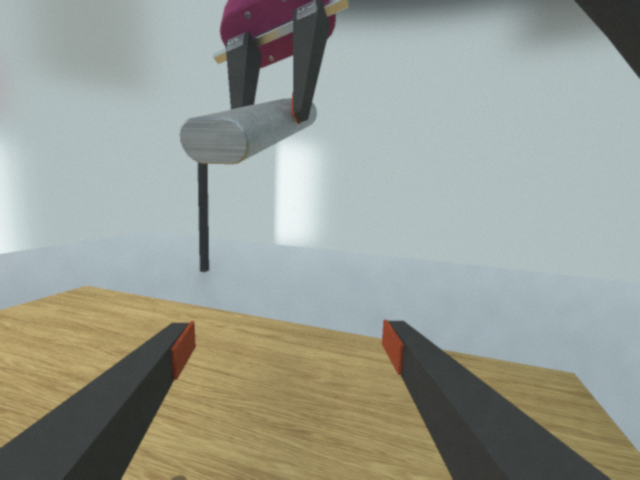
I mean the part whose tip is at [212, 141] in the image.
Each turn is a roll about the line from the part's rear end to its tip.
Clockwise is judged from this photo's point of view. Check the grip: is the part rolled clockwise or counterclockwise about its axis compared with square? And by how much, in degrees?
clockwise, 16 degrees
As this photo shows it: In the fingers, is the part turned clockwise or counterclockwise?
clockwise
